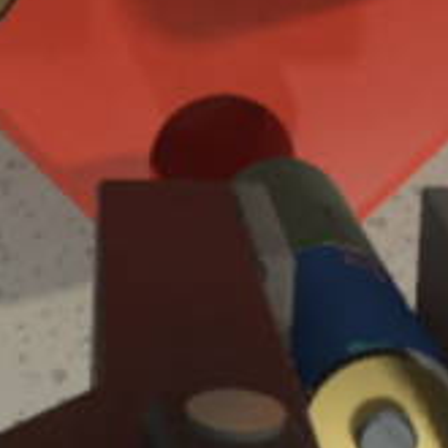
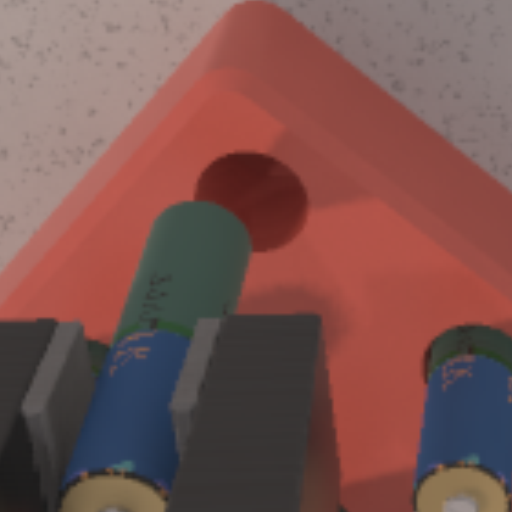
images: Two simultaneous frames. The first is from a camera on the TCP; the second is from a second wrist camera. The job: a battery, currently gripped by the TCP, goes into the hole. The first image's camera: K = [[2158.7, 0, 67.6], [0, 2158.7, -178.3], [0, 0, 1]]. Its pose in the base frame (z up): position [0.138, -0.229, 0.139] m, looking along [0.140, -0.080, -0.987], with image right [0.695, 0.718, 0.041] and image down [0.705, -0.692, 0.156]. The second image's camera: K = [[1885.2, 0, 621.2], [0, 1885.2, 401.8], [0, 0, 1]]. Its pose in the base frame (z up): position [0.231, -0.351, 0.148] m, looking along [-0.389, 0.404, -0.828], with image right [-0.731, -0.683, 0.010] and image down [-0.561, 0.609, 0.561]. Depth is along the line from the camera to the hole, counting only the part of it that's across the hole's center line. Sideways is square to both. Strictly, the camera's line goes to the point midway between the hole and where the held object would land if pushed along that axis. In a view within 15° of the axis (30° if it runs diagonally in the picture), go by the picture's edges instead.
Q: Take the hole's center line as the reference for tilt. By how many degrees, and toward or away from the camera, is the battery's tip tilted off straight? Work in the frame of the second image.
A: 2.8 degrees, toward the camera.
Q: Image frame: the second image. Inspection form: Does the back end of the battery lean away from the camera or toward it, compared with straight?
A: The back end leans 2.8° away from the camera.
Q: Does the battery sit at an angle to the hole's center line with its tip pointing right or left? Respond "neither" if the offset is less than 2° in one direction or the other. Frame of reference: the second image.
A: neither
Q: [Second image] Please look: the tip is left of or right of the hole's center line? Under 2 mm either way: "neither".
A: left
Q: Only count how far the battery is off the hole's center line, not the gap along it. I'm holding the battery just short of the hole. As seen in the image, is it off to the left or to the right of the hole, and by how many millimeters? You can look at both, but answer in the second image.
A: To the left, 3.7 mm
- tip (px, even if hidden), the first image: (280, 220)
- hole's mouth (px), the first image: (222, 165)
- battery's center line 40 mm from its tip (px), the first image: (371, 409)
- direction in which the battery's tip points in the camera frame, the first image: [-0.04, -0.10, 0.99]
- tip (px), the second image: (201, 241)
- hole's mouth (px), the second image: (251, 202)
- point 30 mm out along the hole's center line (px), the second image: (204, 351)
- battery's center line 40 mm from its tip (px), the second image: (126, 489)
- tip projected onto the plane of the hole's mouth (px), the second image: (218, 194)
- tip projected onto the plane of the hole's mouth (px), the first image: (263, 178)
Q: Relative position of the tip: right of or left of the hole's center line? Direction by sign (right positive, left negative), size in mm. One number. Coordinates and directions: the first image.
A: 2.8
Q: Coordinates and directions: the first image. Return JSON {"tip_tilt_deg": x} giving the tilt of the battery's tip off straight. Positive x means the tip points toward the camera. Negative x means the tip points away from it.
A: {"tip_tilt_deg": -2.9}
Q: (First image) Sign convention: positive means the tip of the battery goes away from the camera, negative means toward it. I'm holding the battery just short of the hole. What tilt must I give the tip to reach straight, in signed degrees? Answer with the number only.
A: -2.9
